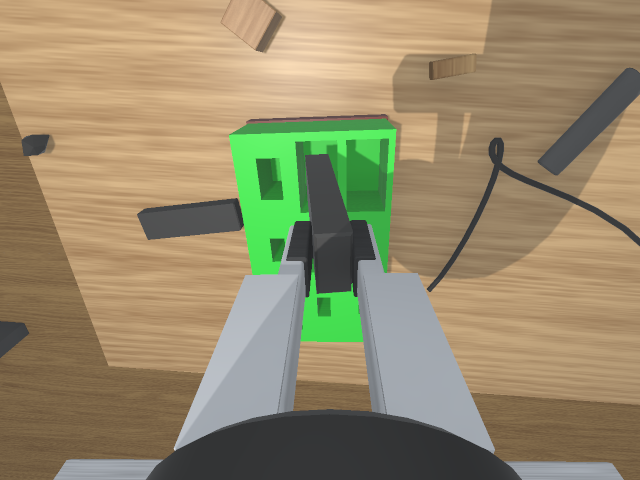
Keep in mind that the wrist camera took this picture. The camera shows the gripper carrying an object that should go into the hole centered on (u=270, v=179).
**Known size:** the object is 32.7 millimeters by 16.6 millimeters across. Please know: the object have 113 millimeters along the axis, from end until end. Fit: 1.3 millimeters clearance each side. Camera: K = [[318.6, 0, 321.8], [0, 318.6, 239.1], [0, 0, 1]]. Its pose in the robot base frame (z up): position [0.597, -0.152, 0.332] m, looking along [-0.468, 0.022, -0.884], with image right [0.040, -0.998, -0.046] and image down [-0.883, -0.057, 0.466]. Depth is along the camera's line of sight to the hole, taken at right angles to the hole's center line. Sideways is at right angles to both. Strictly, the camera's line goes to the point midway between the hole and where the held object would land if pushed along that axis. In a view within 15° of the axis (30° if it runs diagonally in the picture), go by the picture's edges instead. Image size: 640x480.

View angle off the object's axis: 21°
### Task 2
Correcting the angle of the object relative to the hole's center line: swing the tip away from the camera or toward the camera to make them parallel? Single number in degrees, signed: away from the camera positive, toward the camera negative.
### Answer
0
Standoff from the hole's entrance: 23 mm
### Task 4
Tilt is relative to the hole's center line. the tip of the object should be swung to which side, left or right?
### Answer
right
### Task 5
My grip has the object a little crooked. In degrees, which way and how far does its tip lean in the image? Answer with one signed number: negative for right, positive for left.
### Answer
8°
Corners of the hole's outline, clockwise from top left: [255, 158], [279, 158], [283, 199], [261, 200]
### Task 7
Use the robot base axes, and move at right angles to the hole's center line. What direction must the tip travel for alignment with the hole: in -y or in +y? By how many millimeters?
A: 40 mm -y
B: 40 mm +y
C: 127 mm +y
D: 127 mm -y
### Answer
B
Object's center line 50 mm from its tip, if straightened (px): [312, 199]
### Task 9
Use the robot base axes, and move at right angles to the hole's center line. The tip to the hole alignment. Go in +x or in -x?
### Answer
-x
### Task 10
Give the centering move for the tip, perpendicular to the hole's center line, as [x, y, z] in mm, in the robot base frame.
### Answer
[-12.4, 40.1, 0.0]
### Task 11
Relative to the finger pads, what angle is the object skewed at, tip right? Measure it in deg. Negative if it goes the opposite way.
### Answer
-6
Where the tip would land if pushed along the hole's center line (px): [319, 167]
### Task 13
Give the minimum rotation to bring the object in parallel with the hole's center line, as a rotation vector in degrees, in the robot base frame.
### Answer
[-7, 4, 0]
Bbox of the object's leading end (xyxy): [306, 155, 327, 195]
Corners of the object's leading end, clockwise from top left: [306, 156], [326, 155], [327, 194], [308, 195]
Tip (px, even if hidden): [317, 175]
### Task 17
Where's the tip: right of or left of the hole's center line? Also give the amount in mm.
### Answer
Right, 32 mm
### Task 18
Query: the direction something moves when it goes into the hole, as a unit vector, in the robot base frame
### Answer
[0.00, 0.00, -1.00]
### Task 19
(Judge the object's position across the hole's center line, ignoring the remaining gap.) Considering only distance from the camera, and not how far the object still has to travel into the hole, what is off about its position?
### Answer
It is too close to the camera
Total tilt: 8°
